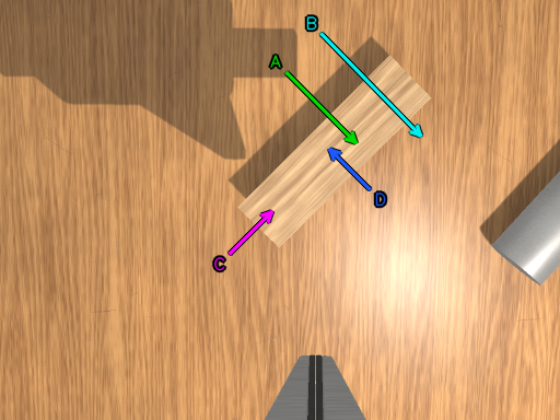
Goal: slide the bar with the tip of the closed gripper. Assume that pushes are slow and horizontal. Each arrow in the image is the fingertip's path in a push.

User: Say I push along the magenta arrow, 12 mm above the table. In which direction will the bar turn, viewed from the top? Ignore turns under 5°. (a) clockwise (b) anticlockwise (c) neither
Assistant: c
